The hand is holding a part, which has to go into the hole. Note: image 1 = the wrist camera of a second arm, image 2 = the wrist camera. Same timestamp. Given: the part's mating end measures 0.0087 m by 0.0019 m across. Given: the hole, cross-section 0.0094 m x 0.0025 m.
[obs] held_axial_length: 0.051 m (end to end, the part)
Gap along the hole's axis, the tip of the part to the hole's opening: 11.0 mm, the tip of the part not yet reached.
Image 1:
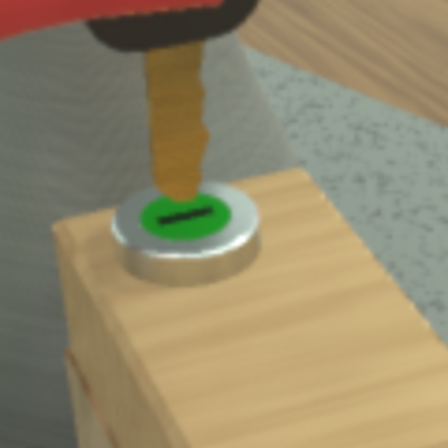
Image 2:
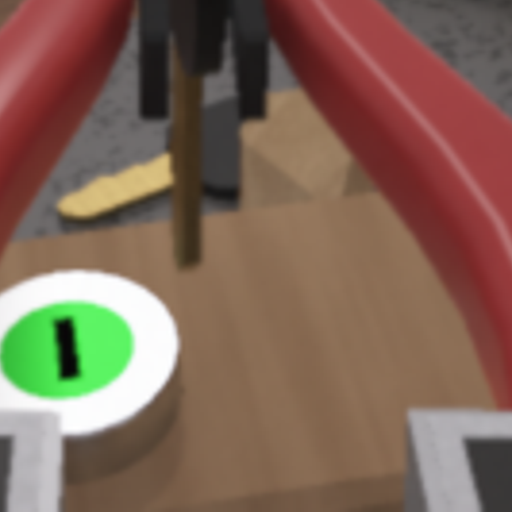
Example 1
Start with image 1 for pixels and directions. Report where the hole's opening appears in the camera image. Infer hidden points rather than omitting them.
(185, 216)
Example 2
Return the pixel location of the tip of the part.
(183, 197)
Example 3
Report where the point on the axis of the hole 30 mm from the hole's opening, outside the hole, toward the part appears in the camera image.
(169, 36)
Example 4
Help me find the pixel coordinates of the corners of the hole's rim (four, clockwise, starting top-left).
(155, 218), (210, 206), (215, 213), (160, 226)
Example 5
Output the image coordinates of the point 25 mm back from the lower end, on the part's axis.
(174, 41)
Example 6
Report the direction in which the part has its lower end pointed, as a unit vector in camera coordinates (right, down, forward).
[-0.03, 0.70, 0.72]
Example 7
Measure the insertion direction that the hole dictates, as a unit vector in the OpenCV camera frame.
[0.01, 0.74, 0.68]
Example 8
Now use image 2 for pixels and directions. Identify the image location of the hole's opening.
(67, 348)
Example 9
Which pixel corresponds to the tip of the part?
(184, 262)
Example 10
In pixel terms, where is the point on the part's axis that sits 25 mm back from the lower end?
(186, 38)
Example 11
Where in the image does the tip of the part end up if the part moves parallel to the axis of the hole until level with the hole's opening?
(190, 355)
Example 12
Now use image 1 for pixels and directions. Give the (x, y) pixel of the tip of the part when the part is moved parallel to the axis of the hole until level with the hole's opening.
(189, 260)
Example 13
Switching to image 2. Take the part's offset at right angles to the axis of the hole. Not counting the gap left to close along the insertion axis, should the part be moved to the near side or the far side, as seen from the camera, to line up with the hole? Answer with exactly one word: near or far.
far
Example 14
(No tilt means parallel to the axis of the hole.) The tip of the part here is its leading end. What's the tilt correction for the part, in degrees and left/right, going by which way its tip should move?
4° right
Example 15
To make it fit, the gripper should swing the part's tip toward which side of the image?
Right
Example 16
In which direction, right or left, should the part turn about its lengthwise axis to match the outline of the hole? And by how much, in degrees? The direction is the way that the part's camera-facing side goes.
Left, 1 degree
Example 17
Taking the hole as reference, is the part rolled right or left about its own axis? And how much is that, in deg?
Right, 1 degree
